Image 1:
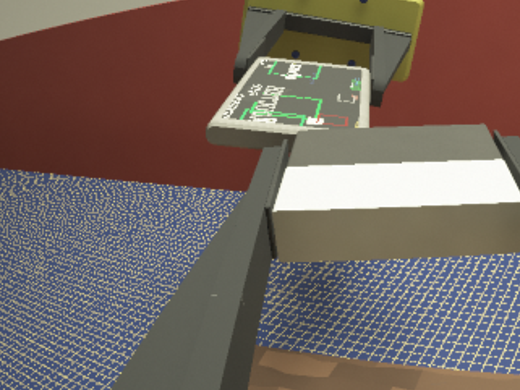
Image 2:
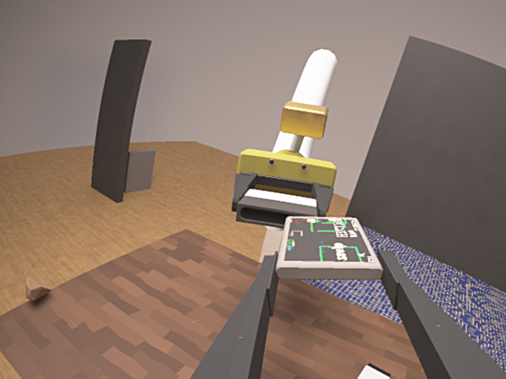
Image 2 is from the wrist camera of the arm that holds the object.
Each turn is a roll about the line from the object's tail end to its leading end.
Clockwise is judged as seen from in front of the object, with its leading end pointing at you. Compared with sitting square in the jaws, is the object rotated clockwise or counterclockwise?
Counterclockwise
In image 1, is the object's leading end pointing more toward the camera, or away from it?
Toward
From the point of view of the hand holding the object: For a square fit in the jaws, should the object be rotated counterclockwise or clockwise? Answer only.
Counterclockwise
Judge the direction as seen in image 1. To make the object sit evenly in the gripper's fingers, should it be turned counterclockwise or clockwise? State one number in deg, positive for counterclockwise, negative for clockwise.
-3.5
